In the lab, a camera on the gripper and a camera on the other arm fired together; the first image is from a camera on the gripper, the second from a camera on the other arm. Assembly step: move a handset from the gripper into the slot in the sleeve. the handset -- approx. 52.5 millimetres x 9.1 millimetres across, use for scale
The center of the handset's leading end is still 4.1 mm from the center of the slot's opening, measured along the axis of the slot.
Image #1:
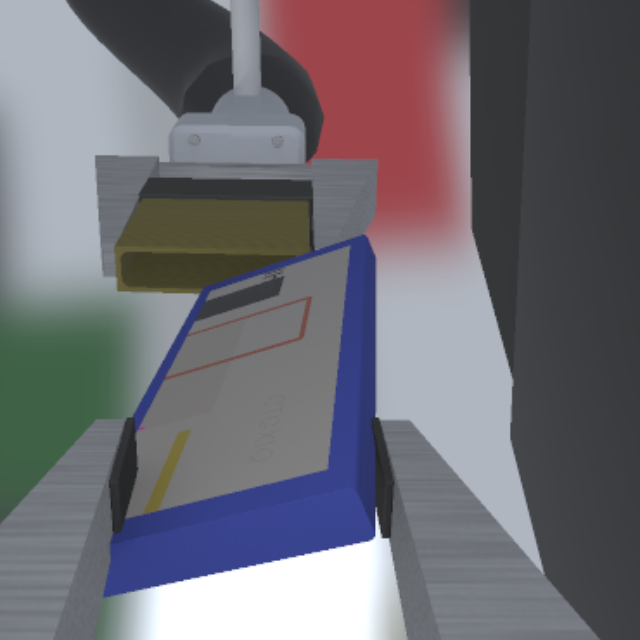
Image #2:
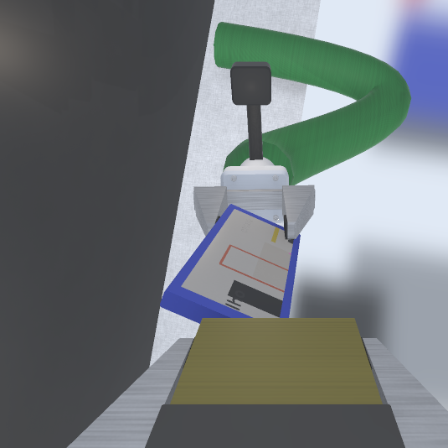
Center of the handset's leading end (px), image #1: [286, 275]
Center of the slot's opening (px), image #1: [211, 271]
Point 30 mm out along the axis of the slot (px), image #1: [197, 328]
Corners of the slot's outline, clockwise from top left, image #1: [119, 251], [304, 255], [303, 291], [122, 286]
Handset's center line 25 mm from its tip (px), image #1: [274, 317]
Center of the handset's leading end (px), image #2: [222, 323]
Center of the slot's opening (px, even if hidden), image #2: [278, 334]
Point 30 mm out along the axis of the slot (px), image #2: [279, 291]
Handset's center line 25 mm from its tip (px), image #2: [237, 287]
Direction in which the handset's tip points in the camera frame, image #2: [-0.11, 0.33, -0.94]
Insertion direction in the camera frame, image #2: [0.00, 0.28, -0.96]
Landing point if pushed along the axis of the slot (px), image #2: [220, 330]
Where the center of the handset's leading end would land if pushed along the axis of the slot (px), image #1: [287, 268]
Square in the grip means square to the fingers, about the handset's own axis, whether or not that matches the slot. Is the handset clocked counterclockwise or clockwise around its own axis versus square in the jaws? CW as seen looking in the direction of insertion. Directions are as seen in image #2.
Counterclockwise
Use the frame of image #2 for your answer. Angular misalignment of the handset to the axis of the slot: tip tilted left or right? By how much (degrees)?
Left, 6 degrees
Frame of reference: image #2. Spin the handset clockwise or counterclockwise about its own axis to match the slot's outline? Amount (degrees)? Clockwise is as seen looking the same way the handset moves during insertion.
Clockwise, 23 degrees
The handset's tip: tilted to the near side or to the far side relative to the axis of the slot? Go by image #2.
Far side
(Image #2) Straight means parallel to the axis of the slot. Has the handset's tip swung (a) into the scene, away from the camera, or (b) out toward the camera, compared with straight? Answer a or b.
a
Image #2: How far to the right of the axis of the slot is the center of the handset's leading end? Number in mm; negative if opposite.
-22.6
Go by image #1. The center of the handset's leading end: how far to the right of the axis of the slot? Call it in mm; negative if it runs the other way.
22.1
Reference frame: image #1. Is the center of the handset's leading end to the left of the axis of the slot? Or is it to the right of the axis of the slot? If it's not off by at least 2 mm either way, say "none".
Right
